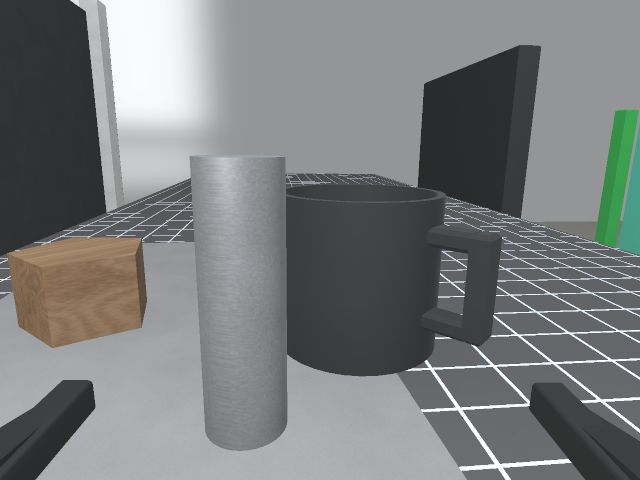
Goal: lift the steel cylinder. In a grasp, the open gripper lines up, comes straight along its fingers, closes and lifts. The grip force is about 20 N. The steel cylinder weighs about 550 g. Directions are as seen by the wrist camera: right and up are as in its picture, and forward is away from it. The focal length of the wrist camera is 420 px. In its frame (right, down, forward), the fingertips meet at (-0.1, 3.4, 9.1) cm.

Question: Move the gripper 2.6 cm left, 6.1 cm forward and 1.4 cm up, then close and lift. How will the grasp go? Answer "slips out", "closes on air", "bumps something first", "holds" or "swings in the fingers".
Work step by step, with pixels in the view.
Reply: Open fingertips: (112, 292) and (373, 294)
Their height above the table: 4.9 cm
Way in: clear.
The fingers overlap it by 2.1 cm from their tips.
Width at the pads: 3.0 cm
Once gripped, the pads press on it head-on.
Weight: about 550 g
Center of mass: (243, 298)
The pads can hold that.
Answer: holds

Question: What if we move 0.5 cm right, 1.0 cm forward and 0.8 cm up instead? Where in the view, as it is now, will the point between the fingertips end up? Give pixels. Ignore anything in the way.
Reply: (333, 347)

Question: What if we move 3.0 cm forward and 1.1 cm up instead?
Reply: (315, 317)
